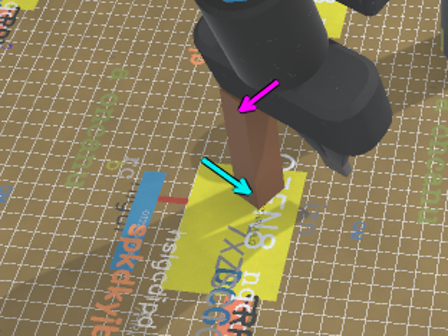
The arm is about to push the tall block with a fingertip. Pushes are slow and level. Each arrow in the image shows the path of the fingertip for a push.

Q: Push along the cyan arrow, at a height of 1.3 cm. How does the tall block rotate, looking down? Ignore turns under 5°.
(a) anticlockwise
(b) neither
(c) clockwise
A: a
